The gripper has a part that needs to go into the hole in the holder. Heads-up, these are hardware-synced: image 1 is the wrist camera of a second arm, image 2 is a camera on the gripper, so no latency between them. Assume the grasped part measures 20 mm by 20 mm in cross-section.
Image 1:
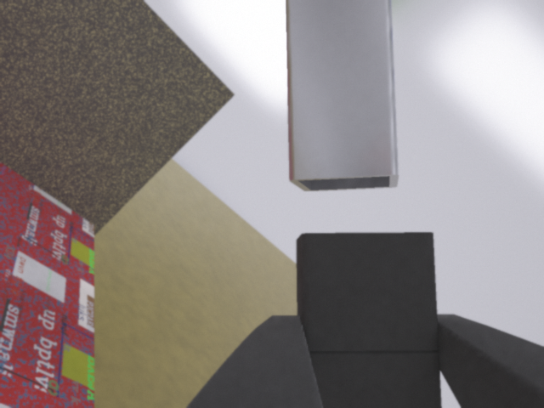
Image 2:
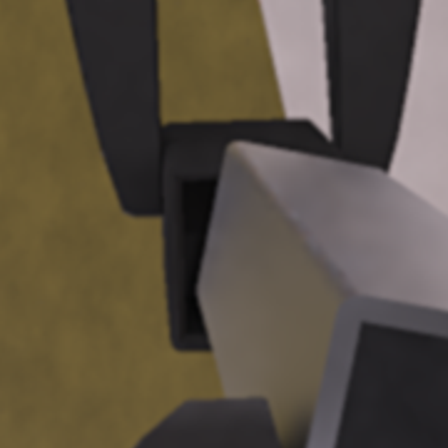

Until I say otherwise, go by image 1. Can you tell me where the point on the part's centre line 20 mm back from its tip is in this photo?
(343, 86)

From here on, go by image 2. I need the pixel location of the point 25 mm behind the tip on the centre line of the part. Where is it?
(321, 276)

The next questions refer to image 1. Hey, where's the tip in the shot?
(346, 184)

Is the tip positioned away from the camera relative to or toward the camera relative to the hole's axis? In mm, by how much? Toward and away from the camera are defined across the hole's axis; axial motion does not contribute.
Toward, 5.2 mm

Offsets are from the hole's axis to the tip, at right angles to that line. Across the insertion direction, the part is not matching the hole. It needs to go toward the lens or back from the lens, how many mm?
Back from the lens, 5.2 mm.

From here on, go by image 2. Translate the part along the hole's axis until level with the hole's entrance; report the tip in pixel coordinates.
(283, 218)

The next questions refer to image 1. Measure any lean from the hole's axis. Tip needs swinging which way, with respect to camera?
Toward the camera.

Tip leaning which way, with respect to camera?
Away from the camera.

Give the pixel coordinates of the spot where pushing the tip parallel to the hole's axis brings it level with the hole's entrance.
(347, 235)

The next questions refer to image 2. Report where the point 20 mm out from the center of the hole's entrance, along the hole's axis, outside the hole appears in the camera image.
(278, 295)

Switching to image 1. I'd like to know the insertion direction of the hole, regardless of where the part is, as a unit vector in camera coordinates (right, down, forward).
[0.01, 0.99, -0.13]

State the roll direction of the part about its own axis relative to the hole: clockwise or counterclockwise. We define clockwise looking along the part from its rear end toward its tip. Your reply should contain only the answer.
Clockwise

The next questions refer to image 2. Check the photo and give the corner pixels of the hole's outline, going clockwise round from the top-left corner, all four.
(181, 181), (340, 176), (342, 330), (185, 336)

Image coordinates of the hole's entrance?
(262, 256)

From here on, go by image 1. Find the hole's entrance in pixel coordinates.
(357, 236)

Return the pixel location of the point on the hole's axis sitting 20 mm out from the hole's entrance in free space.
(354, 142)

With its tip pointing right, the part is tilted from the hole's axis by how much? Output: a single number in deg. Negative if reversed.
0

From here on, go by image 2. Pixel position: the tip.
(292, 235)

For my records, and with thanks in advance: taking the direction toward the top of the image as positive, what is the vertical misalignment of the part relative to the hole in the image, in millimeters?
+4.9 mm
